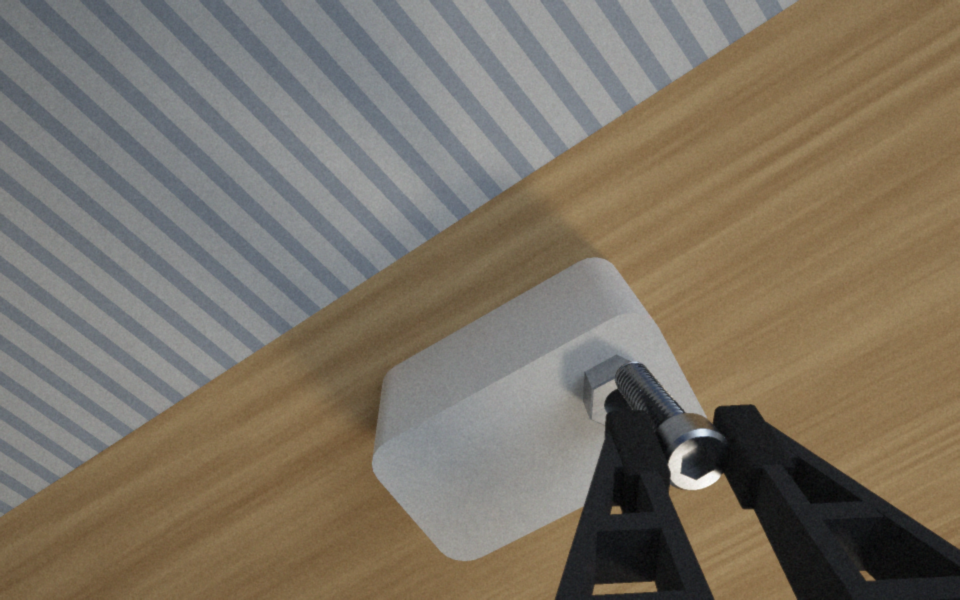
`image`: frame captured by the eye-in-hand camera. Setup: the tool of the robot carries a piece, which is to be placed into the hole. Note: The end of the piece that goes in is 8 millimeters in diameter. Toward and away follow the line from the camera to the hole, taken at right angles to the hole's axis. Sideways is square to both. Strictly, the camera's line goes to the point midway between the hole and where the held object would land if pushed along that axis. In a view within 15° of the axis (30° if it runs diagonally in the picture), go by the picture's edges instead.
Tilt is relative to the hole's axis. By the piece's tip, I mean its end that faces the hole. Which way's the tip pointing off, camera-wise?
Away from the camera.

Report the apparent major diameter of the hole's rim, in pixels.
38 px

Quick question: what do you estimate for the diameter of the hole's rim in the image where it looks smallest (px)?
31 px

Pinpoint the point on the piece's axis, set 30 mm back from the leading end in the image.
(691, 454)

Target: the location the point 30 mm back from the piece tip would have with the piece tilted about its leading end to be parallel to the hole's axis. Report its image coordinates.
(679, 465)

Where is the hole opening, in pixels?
(622, 403)

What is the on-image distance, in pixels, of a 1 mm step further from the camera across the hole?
3.5

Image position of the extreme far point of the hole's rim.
(629, 416)

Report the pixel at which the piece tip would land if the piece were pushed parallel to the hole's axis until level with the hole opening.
(625, 365)

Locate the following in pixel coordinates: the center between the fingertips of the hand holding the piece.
(677, 428)

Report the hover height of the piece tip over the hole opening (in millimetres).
5 mm

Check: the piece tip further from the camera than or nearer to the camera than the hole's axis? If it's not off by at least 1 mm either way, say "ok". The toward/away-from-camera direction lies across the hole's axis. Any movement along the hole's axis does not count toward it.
Nearer

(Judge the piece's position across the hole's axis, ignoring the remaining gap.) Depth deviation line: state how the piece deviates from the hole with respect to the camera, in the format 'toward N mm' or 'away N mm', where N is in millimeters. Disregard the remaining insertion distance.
toward 9 mm
